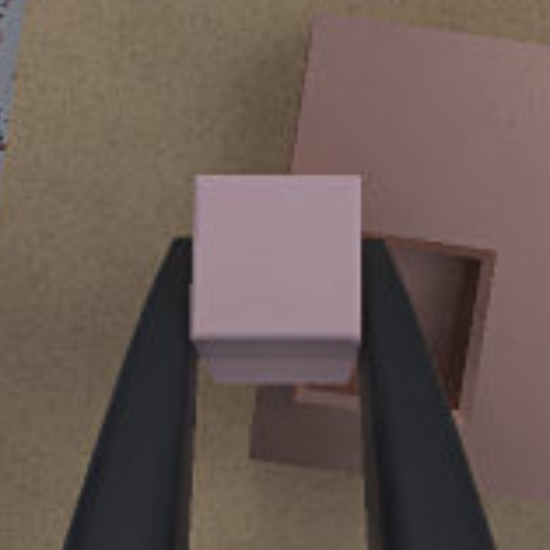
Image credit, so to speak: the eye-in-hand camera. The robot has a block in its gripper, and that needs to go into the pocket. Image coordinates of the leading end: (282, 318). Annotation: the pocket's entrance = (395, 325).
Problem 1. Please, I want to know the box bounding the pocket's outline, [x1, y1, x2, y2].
[306, 237, 484, 413]

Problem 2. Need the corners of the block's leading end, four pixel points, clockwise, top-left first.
(222, 258), (343, 259), (343, 380), (220, 379)

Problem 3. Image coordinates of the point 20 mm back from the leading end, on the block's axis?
(280, 296)

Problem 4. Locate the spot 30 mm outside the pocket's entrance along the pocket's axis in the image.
(415, 354)

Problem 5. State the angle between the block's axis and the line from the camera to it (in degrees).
9.6 degrees

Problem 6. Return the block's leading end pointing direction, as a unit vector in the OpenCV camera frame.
[0.02, 0.25, 0.97]

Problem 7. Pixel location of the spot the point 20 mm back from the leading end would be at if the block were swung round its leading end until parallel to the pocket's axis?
(283, 337)

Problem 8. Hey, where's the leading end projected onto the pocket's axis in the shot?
(402, 336)

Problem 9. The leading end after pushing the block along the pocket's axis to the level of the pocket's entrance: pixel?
(281, 308)

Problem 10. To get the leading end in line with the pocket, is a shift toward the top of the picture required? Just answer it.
no

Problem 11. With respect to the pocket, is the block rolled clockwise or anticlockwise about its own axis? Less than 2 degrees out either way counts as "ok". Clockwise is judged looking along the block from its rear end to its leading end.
anticlockwise

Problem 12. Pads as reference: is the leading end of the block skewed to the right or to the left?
right

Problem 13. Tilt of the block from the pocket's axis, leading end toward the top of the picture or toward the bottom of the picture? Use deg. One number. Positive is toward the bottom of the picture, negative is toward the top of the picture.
17.8

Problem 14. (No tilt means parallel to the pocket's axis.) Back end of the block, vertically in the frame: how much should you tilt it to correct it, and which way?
17.8°, down
